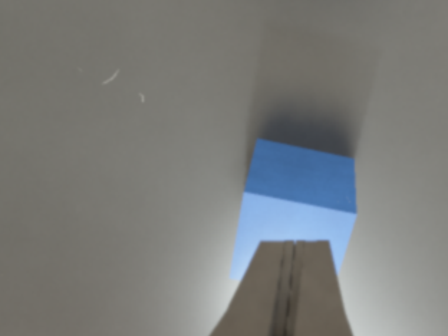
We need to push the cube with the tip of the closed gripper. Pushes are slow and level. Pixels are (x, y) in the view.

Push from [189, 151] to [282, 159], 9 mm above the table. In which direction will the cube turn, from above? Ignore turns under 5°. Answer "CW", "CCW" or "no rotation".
CW
